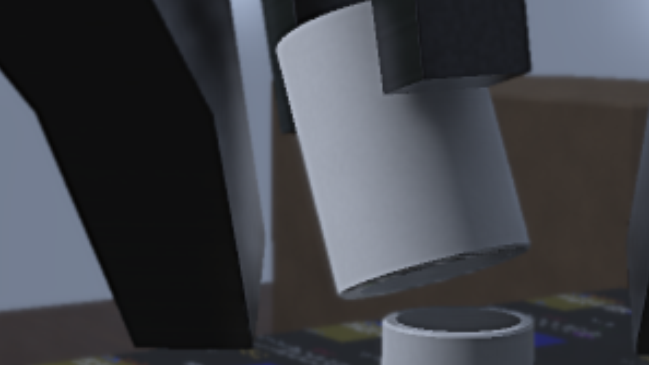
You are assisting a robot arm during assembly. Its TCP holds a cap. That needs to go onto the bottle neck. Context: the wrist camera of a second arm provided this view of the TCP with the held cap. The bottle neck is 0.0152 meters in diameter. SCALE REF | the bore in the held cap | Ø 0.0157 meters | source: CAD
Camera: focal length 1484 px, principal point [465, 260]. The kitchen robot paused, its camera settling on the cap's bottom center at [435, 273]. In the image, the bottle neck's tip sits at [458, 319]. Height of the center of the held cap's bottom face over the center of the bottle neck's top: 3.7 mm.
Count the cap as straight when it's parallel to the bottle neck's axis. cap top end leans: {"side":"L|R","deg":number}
{"side":"L","deg":15.4}
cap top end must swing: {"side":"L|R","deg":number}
{"side":"R","deg":15.4}
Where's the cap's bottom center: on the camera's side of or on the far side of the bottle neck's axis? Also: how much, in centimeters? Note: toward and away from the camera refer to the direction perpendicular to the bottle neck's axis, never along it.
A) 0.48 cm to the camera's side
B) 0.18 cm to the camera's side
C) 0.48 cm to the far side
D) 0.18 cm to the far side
C
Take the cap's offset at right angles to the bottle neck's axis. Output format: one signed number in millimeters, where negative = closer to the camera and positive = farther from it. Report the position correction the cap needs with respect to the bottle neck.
-4.8
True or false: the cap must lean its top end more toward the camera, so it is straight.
True
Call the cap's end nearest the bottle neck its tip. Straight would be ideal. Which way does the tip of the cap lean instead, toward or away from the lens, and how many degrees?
Toward the lens, 15.2°
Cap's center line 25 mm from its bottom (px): [375, 41]
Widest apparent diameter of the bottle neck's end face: 152 px
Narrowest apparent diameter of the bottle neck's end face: 30 px
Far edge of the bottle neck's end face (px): [458, 305]
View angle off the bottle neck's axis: 78.8°
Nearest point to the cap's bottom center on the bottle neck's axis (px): [459, 282]
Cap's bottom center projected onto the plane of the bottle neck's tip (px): [435, 309]
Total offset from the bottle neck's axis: 0.54 cm
